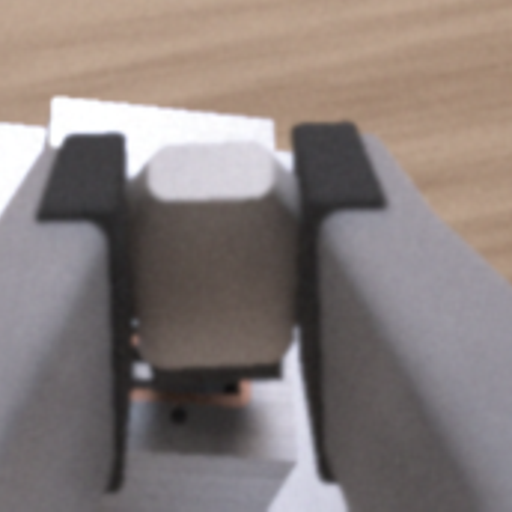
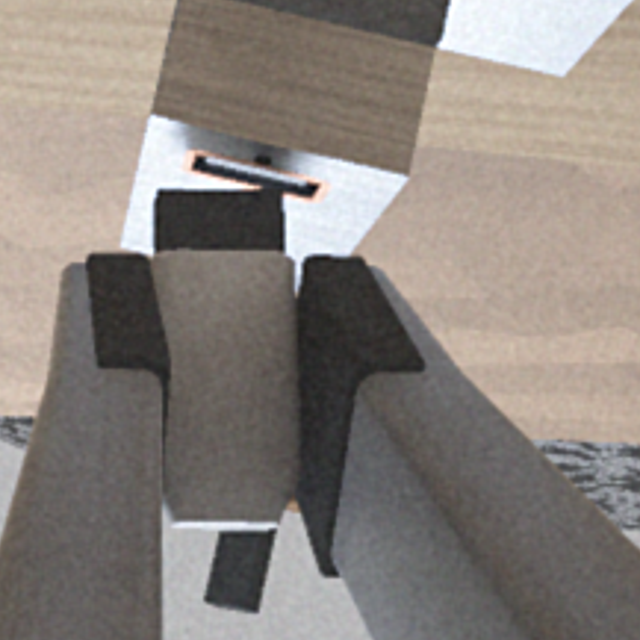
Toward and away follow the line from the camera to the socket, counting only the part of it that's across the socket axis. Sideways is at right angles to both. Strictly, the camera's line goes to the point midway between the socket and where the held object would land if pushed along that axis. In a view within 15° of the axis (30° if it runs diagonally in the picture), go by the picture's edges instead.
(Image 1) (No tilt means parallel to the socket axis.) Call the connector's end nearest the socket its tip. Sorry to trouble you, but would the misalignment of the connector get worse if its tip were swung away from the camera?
Yes
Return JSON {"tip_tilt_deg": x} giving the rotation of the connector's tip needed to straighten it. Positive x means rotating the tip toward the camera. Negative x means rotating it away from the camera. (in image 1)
{"tip_tilt_deg": 6}
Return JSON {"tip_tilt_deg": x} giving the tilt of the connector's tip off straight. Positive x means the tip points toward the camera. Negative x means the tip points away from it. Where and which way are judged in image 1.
{"tip_tilt_deg": -6}
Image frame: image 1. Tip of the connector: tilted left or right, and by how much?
Right by 13°
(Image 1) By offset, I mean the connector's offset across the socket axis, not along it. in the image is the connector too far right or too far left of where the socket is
too far right
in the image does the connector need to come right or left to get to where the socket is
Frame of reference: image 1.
left
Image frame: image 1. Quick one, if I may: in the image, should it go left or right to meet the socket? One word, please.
left
